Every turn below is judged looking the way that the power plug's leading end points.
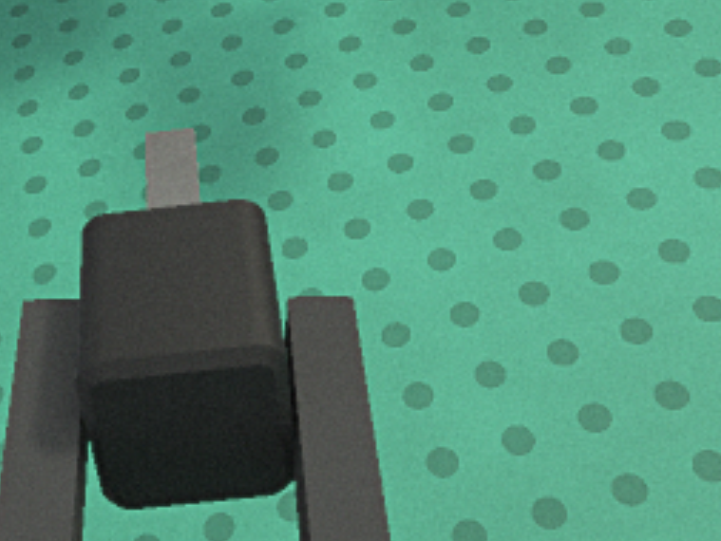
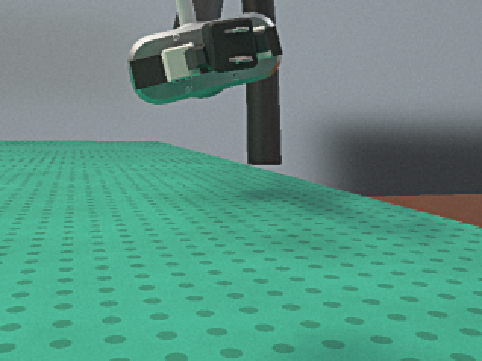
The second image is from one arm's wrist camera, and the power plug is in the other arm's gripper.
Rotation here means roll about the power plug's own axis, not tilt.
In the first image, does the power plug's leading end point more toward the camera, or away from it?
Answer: away
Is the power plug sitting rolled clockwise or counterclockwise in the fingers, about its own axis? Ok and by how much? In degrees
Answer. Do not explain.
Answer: counterclockwise, 6 degrees
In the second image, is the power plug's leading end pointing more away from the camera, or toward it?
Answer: toward
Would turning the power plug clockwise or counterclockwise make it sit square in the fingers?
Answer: clockwise
